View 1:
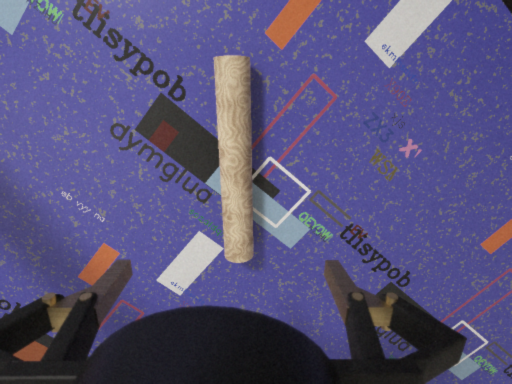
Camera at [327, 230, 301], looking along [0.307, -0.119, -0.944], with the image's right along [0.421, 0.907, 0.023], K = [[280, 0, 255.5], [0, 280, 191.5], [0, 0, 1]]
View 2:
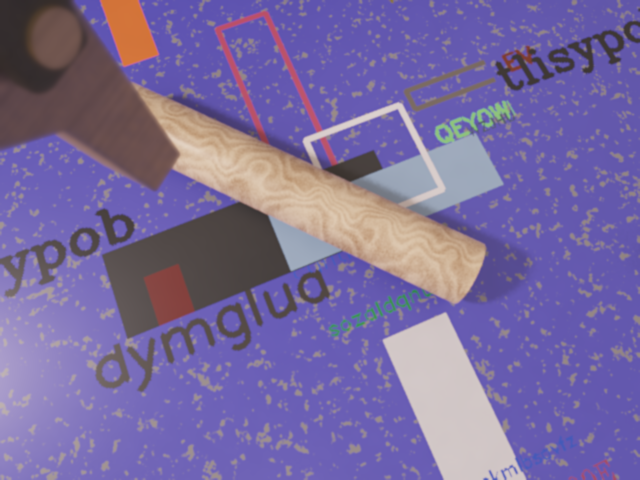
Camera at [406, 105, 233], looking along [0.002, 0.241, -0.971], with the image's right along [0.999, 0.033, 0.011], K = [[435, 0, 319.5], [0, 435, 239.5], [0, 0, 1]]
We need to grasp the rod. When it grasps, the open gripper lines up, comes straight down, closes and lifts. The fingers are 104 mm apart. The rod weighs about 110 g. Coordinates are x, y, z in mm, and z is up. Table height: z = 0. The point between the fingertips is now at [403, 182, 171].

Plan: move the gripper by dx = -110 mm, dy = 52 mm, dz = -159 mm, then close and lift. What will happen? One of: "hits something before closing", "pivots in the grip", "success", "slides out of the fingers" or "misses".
success

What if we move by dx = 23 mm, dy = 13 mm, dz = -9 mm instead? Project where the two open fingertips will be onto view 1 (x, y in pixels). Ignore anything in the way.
[179, 280] and [354, 280]

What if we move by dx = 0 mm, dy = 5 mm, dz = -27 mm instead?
[154, 239] and [320, 240]
